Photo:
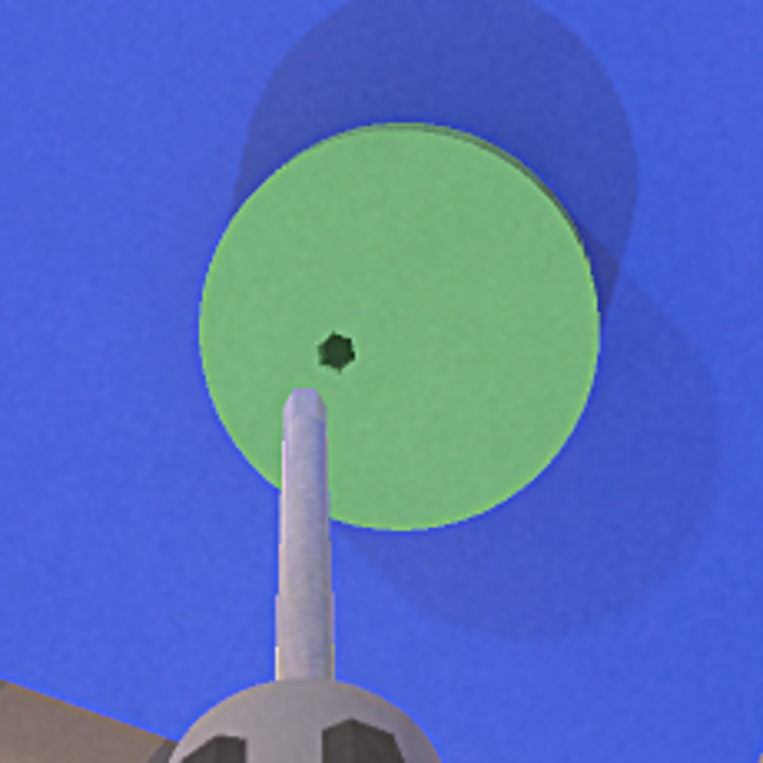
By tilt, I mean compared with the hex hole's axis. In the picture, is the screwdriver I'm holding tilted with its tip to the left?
Yes

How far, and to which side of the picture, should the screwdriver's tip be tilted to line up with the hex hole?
5° to the right

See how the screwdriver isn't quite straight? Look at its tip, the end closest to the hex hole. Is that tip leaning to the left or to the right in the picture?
Left

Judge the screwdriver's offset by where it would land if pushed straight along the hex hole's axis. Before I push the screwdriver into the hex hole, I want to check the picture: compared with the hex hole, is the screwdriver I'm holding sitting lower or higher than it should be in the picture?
higher

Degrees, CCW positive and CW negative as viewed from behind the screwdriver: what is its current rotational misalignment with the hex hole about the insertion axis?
19°

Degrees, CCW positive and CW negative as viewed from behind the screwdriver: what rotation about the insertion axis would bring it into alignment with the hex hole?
-19°

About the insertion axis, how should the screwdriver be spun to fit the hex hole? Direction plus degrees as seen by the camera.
CW 19°

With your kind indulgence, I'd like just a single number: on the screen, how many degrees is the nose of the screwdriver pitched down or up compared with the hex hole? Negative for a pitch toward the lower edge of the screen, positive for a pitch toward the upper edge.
+4°

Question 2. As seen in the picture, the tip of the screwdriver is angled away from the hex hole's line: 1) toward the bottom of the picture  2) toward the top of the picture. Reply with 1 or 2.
2

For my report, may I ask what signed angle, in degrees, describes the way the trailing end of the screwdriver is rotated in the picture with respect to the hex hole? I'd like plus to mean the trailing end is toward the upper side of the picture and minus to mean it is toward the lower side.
-4°
